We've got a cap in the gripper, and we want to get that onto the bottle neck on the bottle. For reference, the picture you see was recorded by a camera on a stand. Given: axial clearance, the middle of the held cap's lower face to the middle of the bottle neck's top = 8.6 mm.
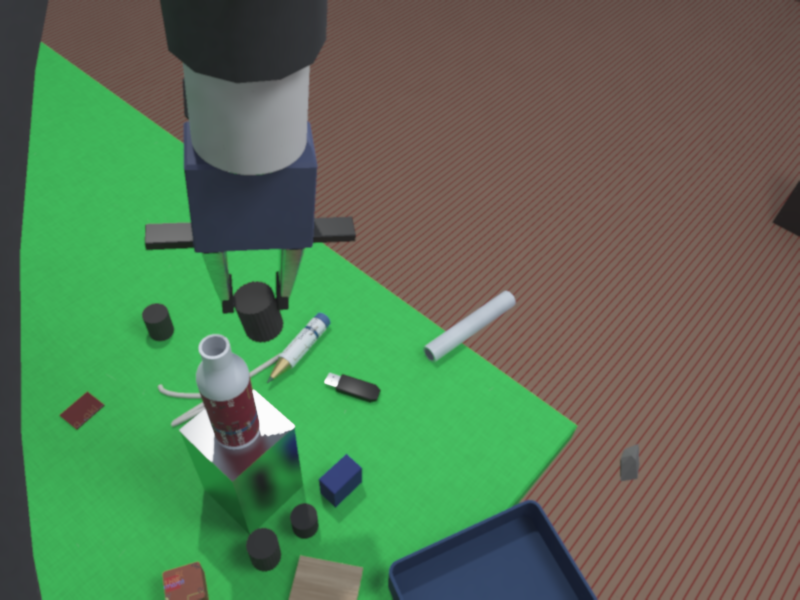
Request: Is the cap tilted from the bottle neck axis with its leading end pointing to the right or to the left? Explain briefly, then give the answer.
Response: Leading end at [264, 326]
30 mm back along its center line: [253, 297]
If it were straight, that would be at [259, 297]
The difference has a component of 5.6 px to the left
At about 1.7 px/mm, that's 5.6 / 1.7 = 3.3 mm
Its top leans asin(3.3 / 30) = 6° that way, so its leading end points to the right
So: right
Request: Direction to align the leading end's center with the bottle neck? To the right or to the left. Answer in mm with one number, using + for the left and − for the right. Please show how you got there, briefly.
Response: Leading end at [264, 326], bottle neck at [214, 346]
Gap along the axis ≈ 8.6 mm
Pushed straight on, it lands at [265, 334]
Its miss has a component of 53.0 px to the right
Scale that way ≈ 1.61 px/mm
Offset = 53.0 / 1.61 = 32.9 mm
So: 32.9
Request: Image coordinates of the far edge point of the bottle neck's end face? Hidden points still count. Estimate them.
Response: [211, 334]
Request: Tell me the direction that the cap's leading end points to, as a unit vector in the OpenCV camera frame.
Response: [0.07, 0.60, 0.80]
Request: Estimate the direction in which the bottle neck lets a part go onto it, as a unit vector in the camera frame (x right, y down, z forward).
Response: [-0.04, 0.62, 0.78]
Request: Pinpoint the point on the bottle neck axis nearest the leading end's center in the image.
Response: [211, 338]
